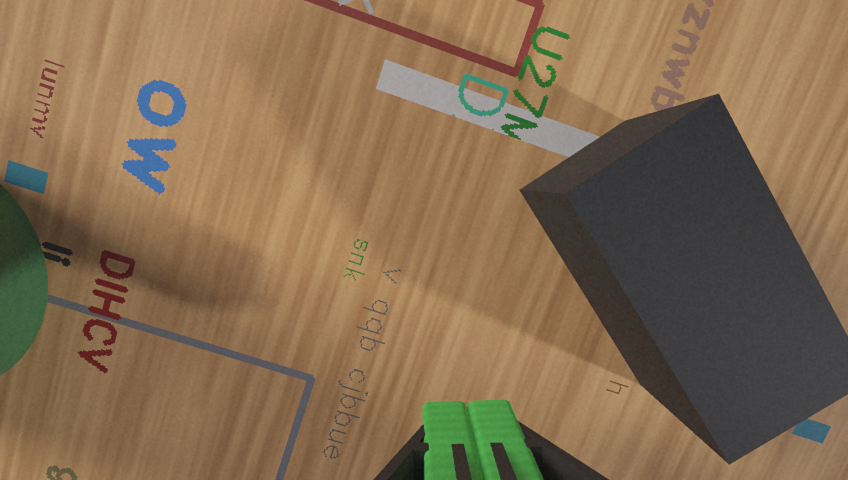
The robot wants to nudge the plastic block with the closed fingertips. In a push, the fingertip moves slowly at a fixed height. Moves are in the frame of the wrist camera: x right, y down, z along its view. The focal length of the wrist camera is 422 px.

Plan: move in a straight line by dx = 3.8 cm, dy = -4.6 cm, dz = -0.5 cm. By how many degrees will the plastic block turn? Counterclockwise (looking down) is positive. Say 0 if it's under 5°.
-39

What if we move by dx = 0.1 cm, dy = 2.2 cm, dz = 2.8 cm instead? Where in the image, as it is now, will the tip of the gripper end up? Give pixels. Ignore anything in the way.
(458, 467)

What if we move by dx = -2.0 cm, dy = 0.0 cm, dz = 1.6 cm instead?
(381, 404)
